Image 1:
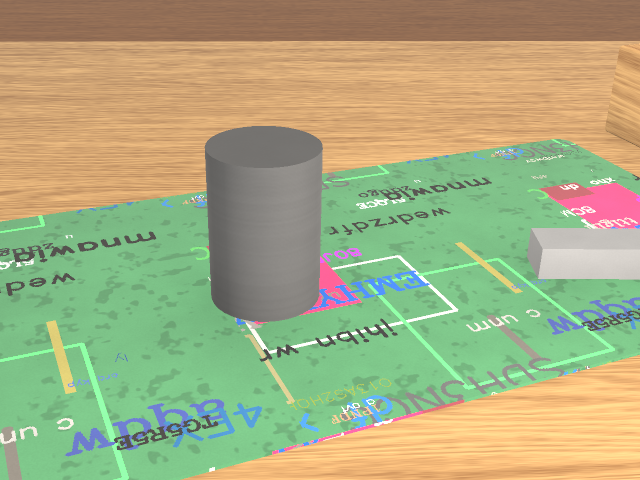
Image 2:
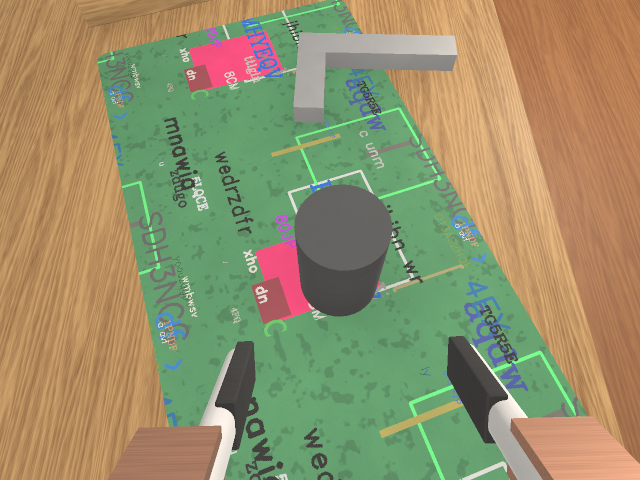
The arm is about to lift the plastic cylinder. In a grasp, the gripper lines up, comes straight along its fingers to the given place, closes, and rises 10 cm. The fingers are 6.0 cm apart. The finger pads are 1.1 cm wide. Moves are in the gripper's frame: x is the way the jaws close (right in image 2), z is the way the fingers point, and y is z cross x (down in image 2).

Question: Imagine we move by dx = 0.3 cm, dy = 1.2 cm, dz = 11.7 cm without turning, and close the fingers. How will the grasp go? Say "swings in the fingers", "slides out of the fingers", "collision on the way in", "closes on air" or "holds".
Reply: slides out of the fingers

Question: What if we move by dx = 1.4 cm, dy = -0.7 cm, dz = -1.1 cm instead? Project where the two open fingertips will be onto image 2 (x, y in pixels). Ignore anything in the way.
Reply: (299, 355) and (508, 350)

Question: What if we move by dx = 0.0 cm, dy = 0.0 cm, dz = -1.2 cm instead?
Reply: (249, 380) and (459, 375)

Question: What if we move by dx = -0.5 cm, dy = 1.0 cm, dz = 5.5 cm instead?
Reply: (261, 321) and (400, 318)

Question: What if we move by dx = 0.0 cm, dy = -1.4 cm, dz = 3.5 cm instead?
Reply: (264, 282) and (422, 278)
